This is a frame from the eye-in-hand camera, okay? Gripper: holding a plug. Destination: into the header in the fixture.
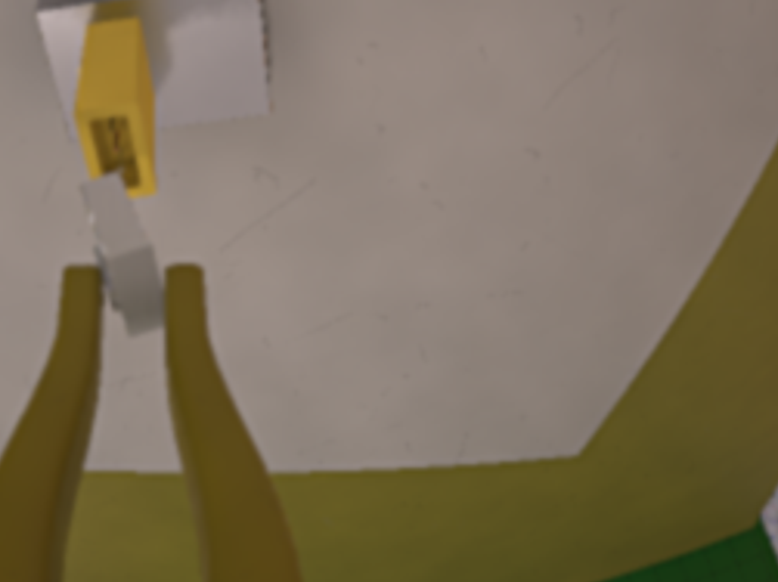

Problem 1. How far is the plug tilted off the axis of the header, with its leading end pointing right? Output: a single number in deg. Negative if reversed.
-15.6

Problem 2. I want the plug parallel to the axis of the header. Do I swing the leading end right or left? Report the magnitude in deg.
Right, 15.6 degrees

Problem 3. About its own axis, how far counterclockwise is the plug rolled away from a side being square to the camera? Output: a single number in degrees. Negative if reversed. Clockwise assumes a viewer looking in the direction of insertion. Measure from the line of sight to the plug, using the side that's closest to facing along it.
-4.2

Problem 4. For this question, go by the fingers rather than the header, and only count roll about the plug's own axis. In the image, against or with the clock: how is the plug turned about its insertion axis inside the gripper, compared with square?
against the clock

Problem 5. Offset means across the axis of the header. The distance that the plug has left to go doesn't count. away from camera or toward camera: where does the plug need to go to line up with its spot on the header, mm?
away from camera, 3.1 mm

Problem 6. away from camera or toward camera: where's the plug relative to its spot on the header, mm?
toward camera, 3.1 mm

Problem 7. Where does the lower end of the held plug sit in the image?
(109, 214)

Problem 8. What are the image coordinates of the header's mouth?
(115, 154)

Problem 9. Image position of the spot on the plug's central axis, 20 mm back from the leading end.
(133, 276)

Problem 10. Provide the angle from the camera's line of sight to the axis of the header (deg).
36.6 degrees

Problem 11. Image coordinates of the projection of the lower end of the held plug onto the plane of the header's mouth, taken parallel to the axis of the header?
(113, 144)

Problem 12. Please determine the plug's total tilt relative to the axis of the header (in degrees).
15.9 degrees
